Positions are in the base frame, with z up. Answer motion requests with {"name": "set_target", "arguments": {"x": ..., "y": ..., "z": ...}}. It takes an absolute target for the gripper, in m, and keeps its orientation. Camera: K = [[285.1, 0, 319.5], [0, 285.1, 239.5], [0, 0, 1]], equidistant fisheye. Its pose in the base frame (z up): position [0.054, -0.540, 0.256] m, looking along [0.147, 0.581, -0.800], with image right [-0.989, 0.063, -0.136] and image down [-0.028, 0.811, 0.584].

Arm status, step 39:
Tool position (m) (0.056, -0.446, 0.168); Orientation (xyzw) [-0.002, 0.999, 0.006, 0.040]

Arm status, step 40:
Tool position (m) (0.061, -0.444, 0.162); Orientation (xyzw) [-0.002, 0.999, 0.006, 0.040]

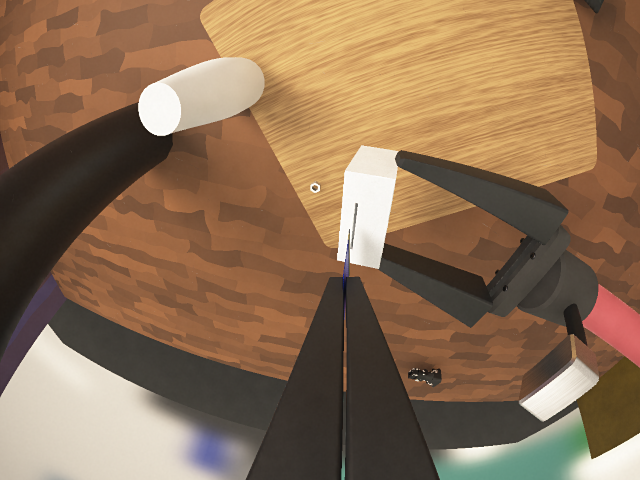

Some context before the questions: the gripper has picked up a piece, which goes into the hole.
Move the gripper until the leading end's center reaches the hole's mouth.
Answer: {"name": "set_target", "arguments": {"x": 0.059, "y": -0.454, "z": 0.153}}
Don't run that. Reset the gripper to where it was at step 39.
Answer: {"name": "set_target", "arguments": {"x": 0.056, "y": -0.446, "z": 0.168}}
